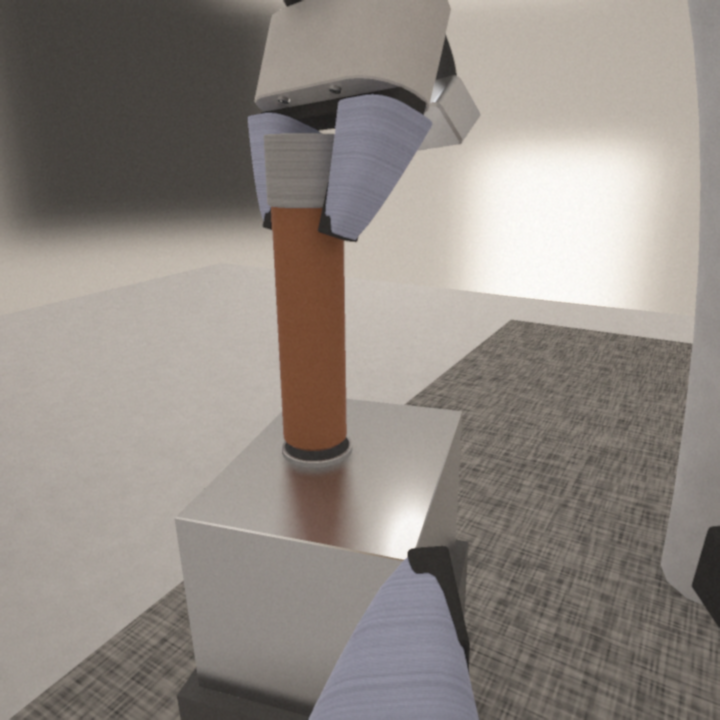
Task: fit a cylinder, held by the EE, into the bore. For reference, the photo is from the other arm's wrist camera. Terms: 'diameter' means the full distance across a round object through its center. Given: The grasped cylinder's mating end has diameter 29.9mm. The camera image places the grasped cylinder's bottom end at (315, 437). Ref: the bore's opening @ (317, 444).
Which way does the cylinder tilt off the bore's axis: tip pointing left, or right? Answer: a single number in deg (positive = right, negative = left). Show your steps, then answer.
Tip at (315, 437)
50 mm back along its center line: (311, 336)
If it were straight, that would be at (310, 337)
The difference has a component of 1.3 px right
At about 2.26 px/mm, that's 1.3 / 2.26 = 0.6 mm
Its top leans asin(0.6 / 50) = 1° that way, so its tip points left
Answer: -1

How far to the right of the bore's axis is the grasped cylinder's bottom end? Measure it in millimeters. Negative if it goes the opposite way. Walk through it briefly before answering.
Tip at (315, 437), bore at (317, 444)
Gap along the axis ≈ 1.4 mm
Pushed straight in, it lands at (315, 440)
Its miss has a component of 1.6 px left
Scale that way ≈ 2.13 px/mm
Offset = 1.6 / 2.13 = 0.8 mm
Answer: -0.8

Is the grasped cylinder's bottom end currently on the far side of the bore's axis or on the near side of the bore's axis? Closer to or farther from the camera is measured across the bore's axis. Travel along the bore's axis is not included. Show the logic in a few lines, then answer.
Tip at (315, 437), bore at (317, 444)
Gap along the axis ≈ 1.4 mm
Pushed straight in, it lands at (315, 440)
Its miss has a component of 3.8 px to the far side
Scale that way ≈ 1.01 px/mm
Offset = 3.8 / 1.01 = 3.8 mm
Answer: far side

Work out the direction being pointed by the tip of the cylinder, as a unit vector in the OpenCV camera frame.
[0.00, 0.94, 0.33]

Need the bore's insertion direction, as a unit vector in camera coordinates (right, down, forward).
[0.02, 0.94, 0.34]

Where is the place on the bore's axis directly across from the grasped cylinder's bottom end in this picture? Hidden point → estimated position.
(317, 441)
